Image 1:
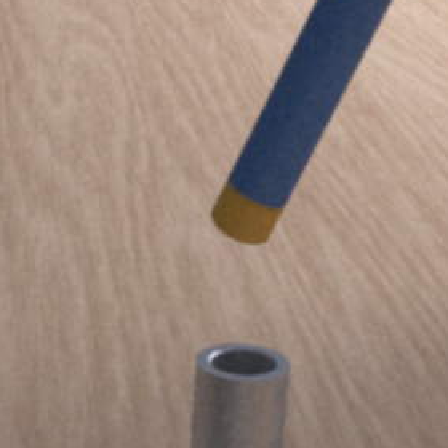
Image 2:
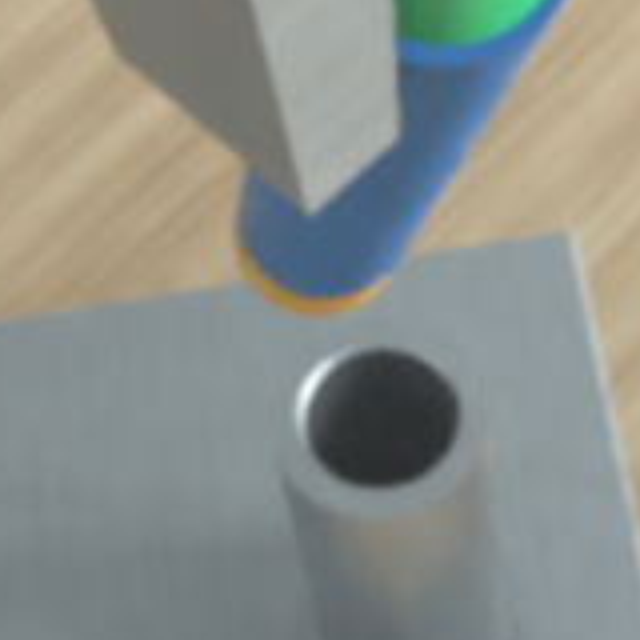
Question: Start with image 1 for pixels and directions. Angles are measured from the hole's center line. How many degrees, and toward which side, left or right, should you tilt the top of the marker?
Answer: 21 degrees, left
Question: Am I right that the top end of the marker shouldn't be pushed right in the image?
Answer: Yes
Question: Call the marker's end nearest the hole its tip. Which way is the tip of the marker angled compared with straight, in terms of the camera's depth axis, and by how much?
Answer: Away from the camera, 5°
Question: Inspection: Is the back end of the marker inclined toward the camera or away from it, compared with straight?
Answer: The back end is inclined 5° toward the camera.
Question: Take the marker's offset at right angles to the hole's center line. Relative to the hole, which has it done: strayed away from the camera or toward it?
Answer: toward
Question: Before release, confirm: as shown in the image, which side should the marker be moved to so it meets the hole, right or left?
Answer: Right
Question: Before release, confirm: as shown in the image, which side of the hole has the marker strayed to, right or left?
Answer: Left
